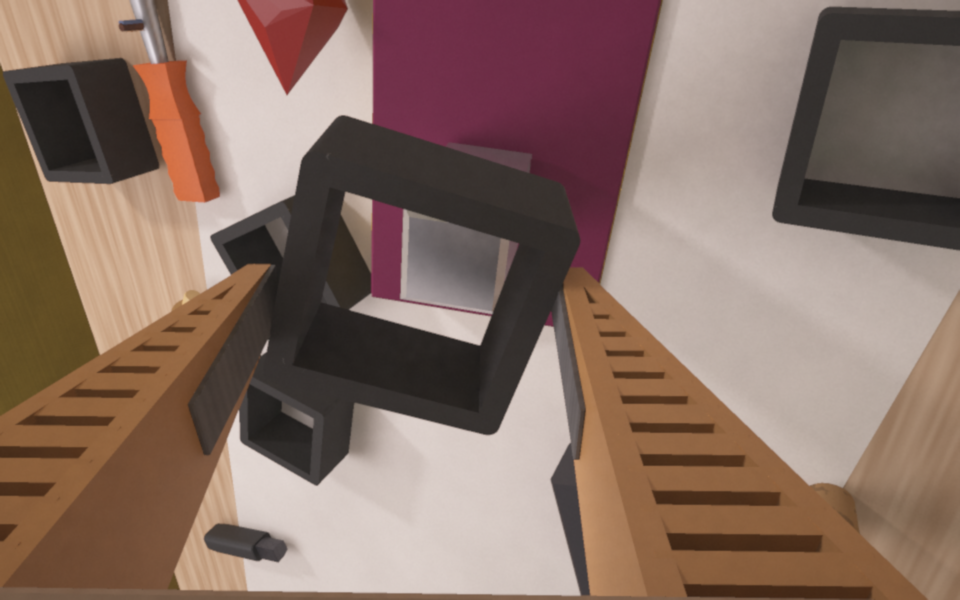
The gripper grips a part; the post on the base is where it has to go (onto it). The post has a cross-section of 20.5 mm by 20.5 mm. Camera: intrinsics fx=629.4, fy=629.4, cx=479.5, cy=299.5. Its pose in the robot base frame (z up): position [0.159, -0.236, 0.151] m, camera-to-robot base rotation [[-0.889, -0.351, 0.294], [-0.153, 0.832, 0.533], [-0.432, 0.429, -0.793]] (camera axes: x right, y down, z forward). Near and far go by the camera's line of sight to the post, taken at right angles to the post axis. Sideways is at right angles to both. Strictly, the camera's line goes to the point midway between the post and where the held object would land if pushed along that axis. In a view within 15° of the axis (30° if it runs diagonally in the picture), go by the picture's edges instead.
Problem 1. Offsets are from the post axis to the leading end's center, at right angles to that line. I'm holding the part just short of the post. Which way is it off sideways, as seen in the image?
Left.

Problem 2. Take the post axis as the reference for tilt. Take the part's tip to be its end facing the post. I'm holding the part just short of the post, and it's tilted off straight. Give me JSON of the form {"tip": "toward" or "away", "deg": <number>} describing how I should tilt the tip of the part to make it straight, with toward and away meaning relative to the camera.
{"tip": "toward", "deg": 4}

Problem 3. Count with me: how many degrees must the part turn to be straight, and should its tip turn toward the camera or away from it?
4 degrees, toward the camera.

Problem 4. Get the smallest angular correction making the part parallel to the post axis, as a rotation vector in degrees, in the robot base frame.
[-2, 8, 0]

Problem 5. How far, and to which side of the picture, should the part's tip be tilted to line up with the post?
8° to the right

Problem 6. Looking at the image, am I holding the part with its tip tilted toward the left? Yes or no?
Yes

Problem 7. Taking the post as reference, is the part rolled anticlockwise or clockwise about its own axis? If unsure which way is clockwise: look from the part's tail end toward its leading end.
Clockwise

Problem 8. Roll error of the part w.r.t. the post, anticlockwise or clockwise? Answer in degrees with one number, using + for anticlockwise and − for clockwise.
-12

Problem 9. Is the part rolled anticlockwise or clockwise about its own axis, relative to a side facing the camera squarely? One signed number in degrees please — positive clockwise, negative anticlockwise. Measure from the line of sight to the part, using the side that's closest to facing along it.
+5

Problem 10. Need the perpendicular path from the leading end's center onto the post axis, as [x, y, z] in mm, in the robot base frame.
[-3.6, 7.3, -0.9]

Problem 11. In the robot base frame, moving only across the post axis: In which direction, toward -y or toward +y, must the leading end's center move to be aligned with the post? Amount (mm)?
7 mm +y

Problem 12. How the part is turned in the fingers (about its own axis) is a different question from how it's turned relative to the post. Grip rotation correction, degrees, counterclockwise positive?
+17°

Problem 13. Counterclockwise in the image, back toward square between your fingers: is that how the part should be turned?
Yes

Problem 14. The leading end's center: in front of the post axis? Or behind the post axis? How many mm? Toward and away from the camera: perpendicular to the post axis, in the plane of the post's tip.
6 mm in front

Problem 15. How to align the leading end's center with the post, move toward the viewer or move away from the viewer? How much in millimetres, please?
6 mm away

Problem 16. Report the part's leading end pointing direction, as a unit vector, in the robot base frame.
[0.42, 0.05, -0.91]

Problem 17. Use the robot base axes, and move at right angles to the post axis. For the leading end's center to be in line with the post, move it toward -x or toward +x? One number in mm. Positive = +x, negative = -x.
-4
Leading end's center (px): [423, 253]
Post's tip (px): [451, 265]
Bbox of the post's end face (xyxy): [406, 216, 501, 311]
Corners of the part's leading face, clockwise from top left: [335, 111], [568, 184], [494, 368], [294, 314]
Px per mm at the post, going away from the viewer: 4.5
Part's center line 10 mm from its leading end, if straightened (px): [408, 281]
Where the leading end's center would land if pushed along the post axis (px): [437, 227]
